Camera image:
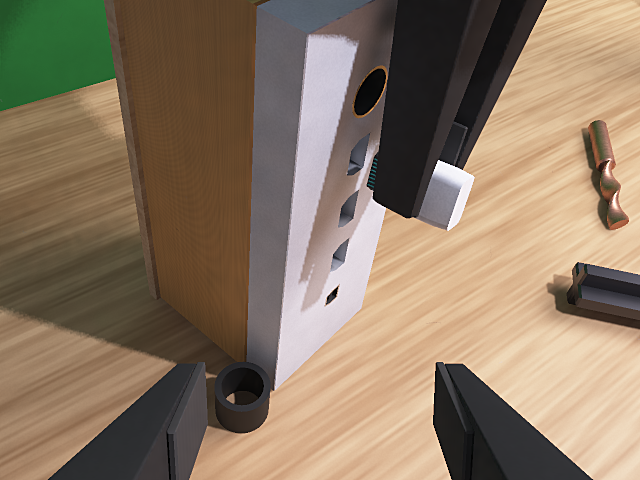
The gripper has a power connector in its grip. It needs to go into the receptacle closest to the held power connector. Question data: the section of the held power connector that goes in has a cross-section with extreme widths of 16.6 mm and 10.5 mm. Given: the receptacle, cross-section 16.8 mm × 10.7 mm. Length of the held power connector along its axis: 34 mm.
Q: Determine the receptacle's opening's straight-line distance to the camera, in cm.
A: 23.8 cm

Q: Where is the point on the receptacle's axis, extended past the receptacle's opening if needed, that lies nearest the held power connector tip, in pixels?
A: (376, 168)

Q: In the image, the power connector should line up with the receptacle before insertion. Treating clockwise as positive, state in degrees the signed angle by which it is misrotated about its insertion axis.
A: +19.0°

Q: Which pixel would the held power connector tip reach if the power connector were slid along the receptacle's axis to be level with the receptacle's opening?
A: (358, 156)

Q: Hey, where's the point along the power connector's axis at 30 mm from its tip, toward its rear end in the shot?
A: (451, 199)

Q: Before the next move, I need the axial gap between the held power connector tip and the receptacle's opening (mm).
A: 9 mm

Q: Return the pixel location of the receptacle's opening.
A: (358, 156)

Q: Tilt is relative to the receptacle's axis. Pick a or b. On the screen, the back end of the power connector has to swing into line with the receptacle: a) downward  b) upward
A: a

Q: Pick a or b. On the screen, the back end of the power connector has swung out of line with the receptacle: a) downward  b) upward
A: b

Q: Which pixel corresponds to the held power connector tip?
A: (376, 168)

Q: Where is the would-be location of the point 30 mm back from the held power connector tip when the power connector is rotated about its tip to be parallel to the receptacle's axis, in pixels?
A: (445, 210)

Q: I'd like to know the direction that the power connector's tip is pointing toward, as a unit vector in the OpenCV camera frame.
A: [-0.82, -0.41, 0.39]
